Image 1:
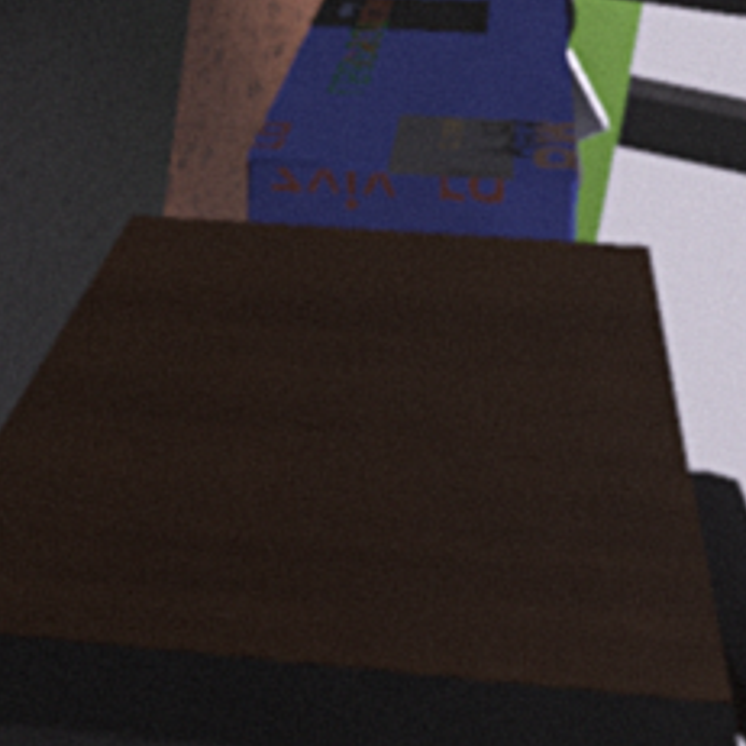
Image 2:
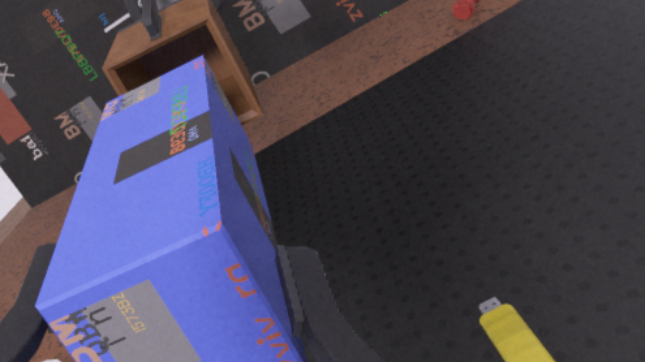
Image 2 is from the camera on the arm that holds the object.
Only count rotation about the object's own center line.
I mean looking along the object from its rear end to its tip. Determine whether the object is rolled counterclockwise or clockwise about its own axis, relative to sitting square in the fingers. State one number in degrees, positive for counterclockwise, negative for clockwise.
29
